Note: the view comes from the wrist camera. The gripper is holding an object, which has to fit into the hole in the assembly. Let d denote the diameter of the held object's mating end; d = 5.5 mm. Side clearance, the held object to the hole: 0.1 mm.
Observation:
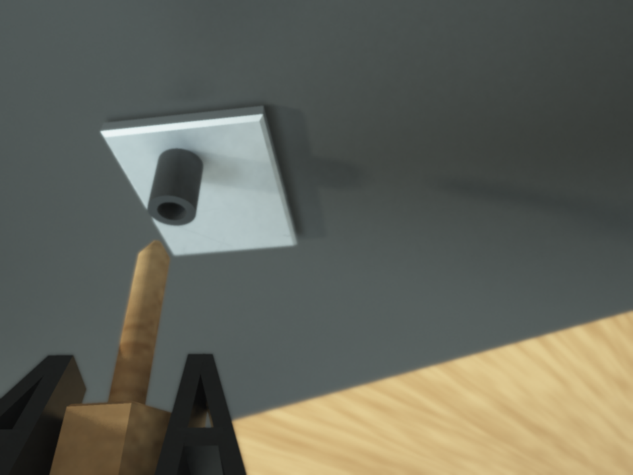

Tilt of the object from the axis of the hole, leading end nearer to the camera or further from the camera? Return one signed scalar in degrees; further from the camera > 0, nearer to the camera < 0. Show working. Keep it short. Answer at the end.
Leading end at (157, 242)
30 mm back along its center line: (125, 407)
If it were straight, that would be at (123, 405)
The difference has a component of 2.2 px further from the camera
At about 2.21 px/mm, that's 2.2 / 2.21 = 1.0 mm
Its rear end leans asin(1.0 / 30) = 2° that way, so its leading end points nearer to the camera
Answer: -2

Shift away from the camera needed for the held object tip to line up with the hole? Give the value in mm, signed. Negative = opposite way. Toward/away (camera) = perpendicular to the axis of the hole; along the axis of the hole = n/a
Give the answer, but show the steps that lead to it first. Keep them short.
Leading end at (157, 242), hole at (171, 211)
Gap along the axis ≈ 10.0 mm
Pushed straight in, it lands at (165, 200)
Its miss has a component of 9.2 px nearer to the camera
Scale that way ≈ 3.15 px/mm
Offset = 9.2 / 3.15 = 2.9 mm
Answer: 2.9

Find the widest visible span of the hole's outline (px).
30 px

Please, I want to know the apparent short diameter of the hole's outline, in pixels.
18 px

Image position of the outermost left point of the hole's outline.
(157, 208)
